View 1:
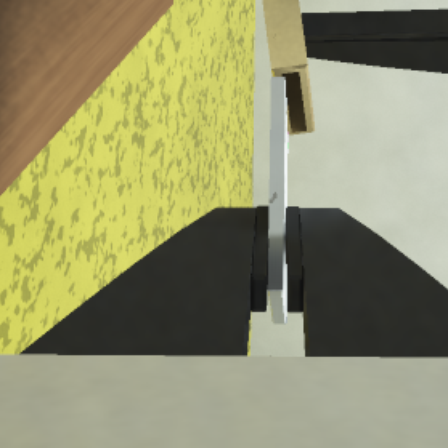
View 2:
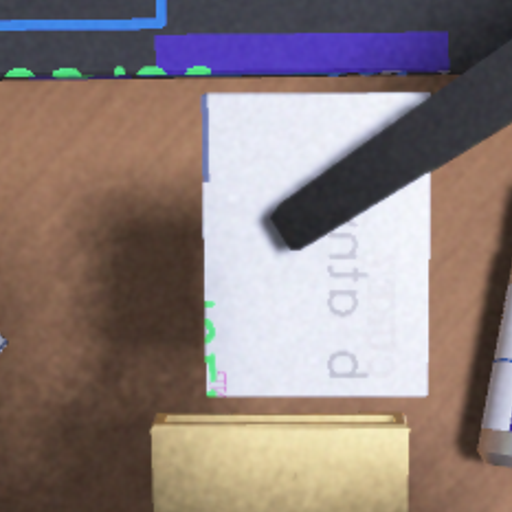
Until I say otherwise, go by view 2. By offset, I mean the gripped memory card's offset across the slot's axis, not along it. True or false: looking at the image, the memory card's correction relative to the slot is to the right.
False
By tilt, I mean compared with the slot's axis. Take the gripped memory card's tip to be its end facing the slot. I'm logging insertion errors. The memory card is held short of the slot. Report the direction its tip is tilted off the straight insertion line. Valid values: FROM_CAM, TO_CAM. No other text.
TO_CAM
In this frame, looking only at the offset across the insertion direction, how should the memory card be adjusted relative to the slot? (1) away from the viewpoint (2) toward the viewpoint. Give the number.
2
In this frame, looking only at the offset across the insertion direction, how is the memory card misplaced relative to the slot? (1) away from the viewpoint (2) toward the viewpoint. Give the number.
1
